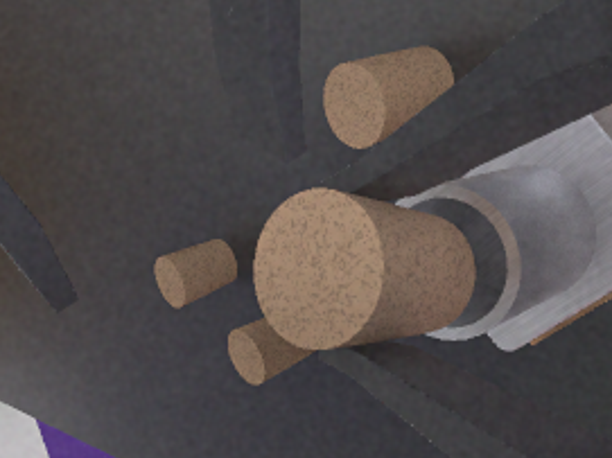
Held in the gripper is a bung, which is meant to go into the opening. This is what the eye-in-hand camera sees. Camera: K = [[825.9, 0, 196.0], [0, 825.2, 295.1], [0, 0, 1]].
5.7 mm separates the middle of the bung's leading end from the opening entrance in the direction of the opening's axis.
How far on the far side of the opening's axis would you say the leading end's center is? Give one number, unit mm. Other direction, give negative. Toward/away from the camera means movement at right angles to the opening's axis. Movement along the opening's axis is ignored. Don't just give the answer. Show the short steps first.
Leading end at (419,273), opening at (442,263)
Gap along the axis ≈ 5.7 mm
Pushed straight in, it lands at (430,269)
Its miss has a component of 13.3 px away from the camera
Scale that way ≈ 3.58 px/mm
Offset = 13.3 / 3.58 = 3.7 mm
Answer: 3.7
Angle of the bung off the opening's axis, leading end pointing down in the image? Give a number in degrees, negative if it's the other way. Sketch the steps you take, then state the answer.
Leading end at (419,273)
30 mm back along its center line: (347,270)
If it were straight, that would be at (350,298)
The difference has a component of 27.4 px up in the image
At about 4.51 px/mm, that's 27.4 / 4.51 = 6.1 mm
Its tail end leans asin(6.1 / 30) = 12° that way, so its leading end points down in the image
Answer: 12
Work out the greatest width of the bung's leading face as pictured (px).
119 px
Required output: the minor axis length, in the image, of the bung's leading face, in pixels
105 px
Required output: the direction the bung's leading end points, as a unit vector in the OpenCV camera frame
[0.72, 0.00, 0.70]
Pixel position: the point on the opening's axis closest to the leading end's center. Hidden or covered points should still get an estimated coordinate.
(431,267)
